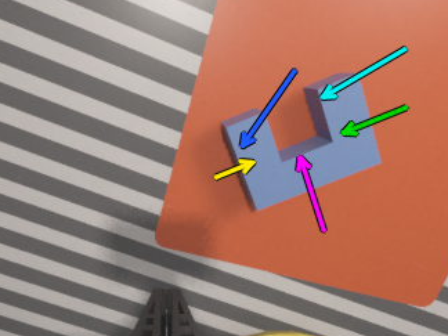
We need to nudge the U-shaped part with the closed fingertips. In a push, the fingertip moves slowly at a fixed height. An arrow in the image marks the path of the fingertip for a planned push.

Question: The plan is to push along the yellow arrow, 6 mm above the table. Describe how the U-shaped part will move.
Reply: It slides along with almost no turn.
